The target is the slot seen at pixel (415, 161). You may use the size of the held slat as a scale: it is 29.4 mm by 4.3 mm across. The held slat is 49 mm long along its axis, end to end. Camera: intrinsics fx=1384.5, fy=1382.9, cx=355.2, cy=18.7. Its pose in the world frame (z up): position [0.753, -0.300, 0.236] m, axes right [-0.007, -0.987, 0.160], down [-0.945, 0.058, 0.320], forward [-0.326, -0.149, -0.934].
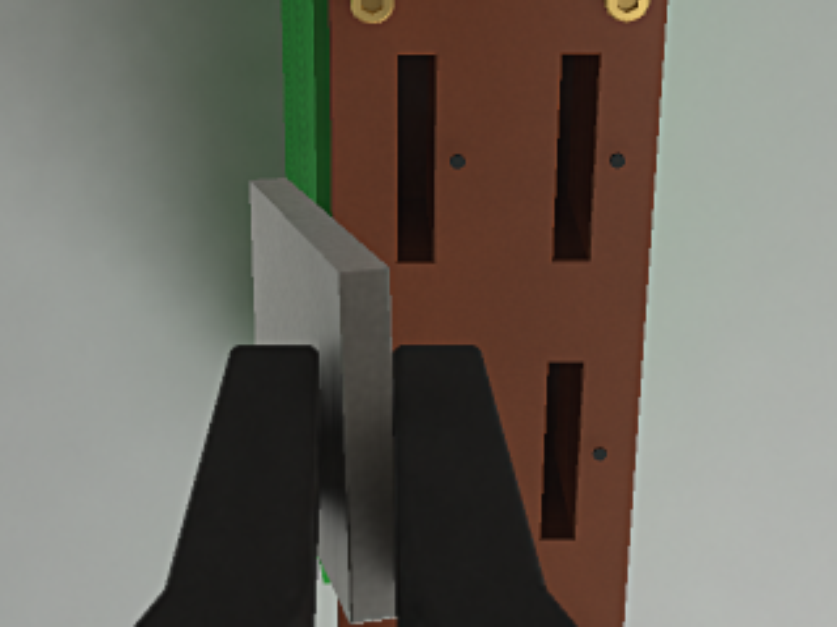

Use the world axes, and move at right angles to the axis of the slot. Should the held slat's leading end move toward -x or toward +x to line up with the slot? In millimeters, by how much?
+x, 6.8 mm
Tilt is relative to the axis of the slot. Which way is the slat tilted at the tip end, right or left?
Left
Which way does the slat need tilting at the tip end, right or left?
Right
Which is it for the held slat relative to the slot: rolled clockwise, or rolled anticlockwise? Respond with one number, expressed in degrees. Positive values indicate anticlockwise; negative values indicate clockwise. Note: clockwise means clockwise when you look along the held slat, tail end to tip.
0
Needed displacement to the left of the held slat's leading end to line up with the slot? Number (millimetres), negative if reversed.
-17.7
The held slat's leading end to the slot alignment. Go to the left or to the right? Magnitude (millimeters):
right, 17.7 mm
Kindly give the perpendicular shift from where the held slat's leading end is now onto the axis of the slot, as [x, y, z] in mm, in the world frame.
[6.8, -17.6, 2.8]
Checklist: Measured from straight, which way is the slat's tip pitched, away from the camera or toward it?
The tip is pitched 17° away from the camera.
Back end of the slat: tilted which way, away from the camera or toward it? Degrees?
Toward the camera, 17°
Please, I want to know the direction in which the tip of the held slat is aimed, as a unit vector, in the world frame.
[-0.28, 0.07, -0.96]
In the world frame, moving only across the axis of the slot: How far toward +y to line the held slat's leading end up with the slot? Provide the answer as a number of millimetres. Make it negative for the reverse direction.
-17.6
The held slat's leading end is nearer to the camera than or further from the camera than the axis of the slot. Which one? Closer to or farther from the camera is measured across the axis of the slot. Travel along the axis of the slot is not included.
further
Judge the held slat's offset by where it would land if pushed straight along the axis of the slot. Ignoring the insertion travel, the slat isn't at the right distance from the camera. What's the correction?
Bring it closer to the camera.
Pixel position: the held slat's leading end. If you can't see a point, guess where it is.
[271, 303]
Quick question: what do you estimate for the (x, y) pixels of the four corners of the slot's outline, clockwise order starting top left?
[397, 55], [435, 54], [433, 262], [397, 262]
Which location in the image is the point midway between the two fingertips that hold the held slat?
[355, 421]
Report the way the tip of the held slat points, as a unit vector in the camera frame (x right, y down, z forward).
[-0.22, -0.04, 0.97]
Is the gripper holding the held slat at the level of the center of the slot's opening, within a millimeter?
no
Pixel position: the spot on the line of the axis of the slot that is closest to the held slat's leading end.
[424, 250]
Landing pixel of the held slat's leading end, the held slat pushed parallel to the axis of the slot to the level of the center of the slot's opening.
[282, 208]
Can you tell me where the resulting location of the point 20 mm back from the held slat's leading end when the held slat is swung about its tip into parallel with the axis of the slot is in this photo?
[260, 403]
